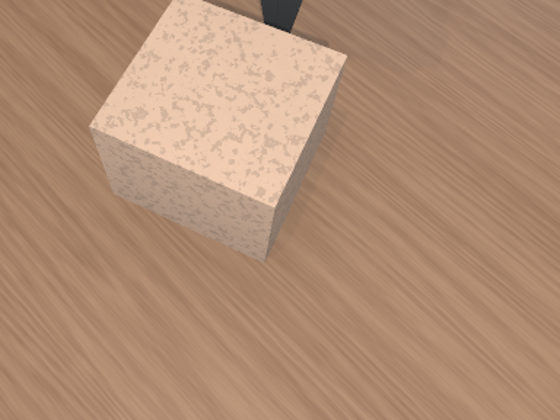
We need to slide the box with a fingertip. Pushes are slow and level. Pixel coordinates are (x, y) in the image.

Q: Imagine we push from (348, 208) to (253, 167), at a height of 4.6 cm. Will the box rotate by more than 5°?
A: Yes
